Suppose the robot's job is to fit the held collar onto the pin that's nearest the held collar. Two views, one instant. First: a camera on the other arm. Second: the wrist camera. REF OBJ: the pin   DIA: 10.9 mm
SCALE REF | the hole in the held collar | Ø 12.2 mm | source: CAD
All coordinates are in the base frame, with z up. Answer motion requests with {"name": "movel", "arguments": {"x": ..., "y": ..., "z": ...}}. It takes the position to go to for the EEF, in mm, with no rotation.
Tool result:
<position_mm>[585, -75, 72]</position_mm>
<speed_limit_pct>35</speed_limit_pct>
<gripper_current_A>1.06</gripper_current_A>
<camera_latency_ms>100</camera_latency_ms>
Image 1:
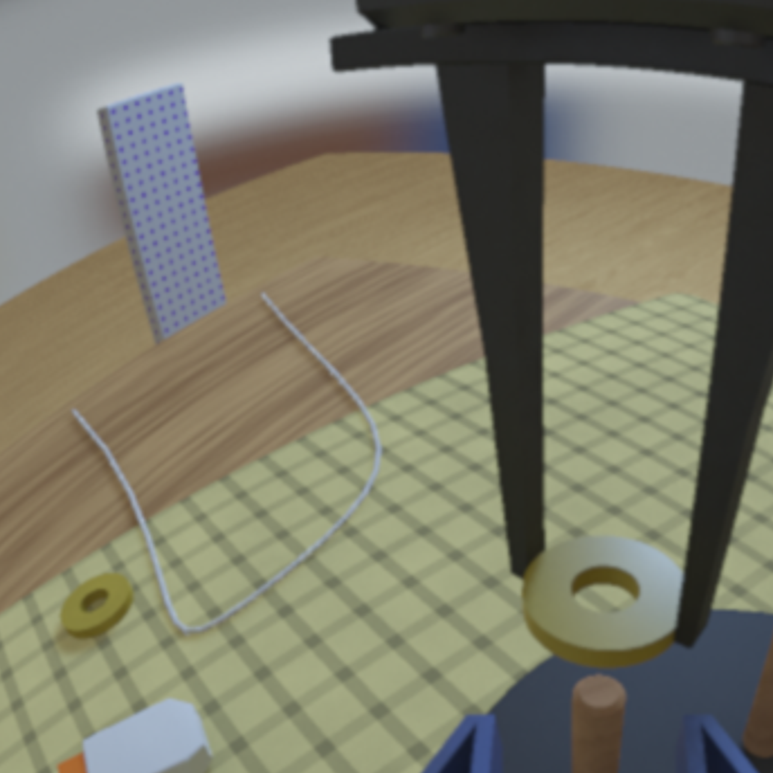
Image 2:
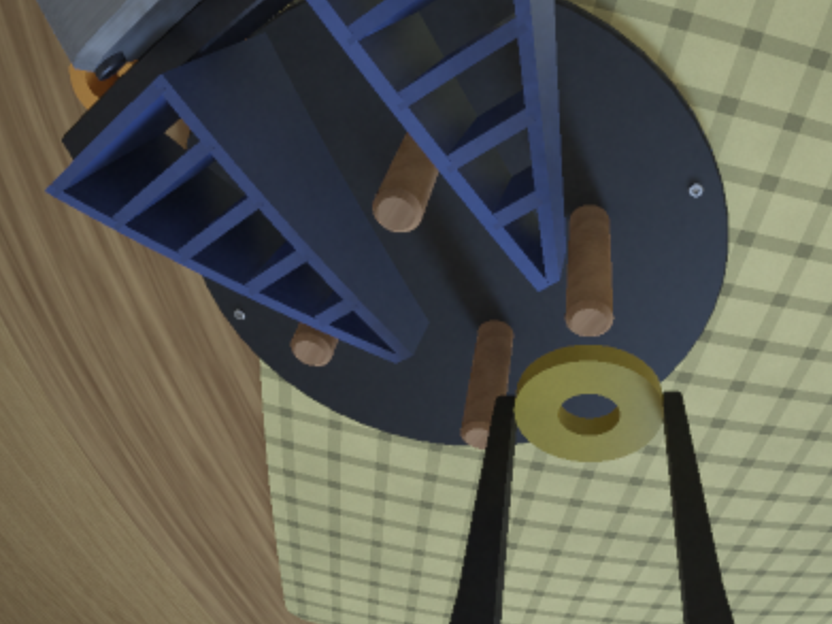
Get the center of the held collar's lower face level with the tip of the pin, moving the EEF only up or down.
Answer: {"name": "movel", "arguments": {"x": 585, "y": -75, "z": 49}}
